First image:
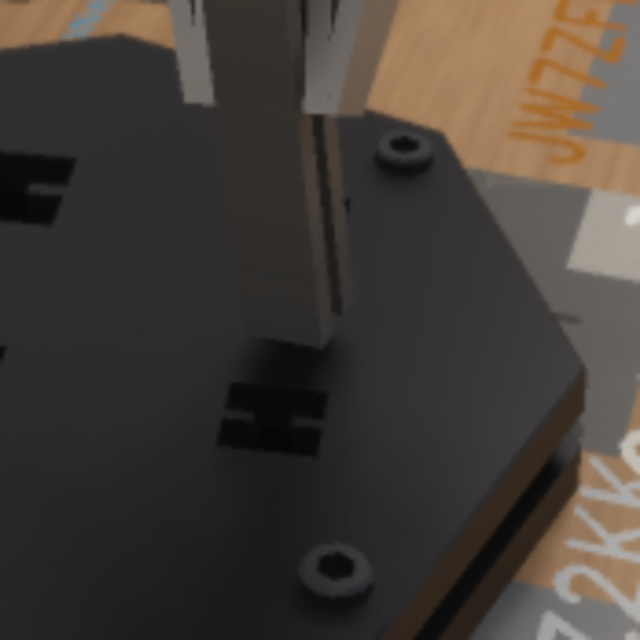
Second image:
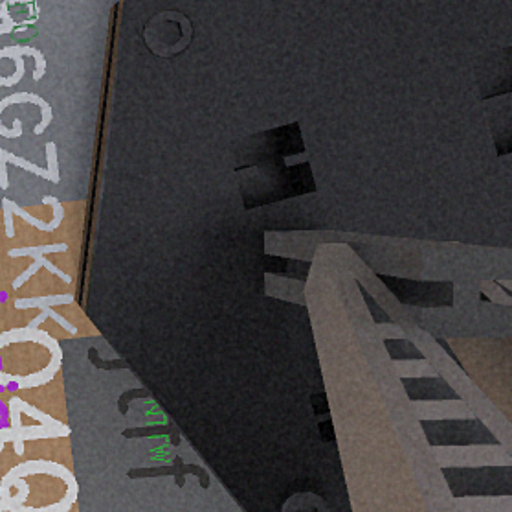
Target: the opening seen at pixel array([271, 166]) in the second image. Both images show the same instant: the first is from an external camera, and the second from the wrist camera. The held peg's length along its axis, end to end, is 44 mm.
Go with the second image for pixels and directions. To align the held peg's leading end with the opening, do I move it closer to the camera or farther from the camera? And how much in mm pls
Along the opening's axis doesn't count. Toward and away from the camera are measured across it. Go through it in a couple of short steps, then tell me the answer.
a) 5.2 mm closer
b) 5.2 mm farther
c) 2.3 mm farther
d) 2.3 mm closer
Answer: The second image: tip at [296, 262], opening at [271, 166]
The first image: tip at [298, 315], opening at [272, 418]
Let g be the gap along the axis, d the offset away from the second image's camera, and s the offset downward in the second image
s ≈ 12.4 mm
In the second image it looks 4.0 mm out along the axis: 0.25 g + 0.96 d - 0.14 s = 4.0
In the first image it looks 10.5 mm out along the axis: 0.77 g + 0.36 d + 0.52 s = 10.5
Solving: g = 2.8 mm, d = 5.2 mm
Answer: a

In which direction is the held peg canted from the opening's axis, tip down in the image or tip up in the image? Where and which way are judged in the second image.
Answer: down

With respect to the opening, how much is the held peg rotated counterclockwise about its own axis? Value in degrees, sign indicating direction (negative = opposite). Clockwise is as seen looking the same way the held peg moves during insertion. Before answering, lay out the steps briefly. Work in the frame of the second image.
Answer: Across its tip, its midline runs from [296, 230] to [297, 294]
Matched to the opening, that would run from [288, 231] to [305, 293]
So it's rolled about 15° clockwise
Answer: -15

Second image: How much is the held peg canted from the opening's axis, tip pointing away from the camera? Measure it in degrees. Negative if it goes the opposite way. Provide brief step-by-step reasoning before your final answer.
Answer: If it were straight, the held peg would be seen about 16° from end-on
It's seen about 21° from end-on
Its back end leans 21 - 16 = 5° farther from the camera, so its tip points closer to the camera
Answer: -5
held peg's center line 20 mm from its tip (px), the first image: [280, 152]
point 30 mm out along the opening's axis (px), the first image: [271, 165]
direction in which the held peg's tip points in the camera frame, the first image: [0.14, 0.89, 0.44]
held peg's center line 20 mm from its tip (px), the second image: [360, 274]
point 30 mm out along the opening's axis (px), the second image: [342, 168]
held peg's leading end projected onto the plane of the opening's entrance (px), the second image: [291, 260]
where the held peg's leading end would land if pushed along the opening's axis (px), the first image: [298, 336]
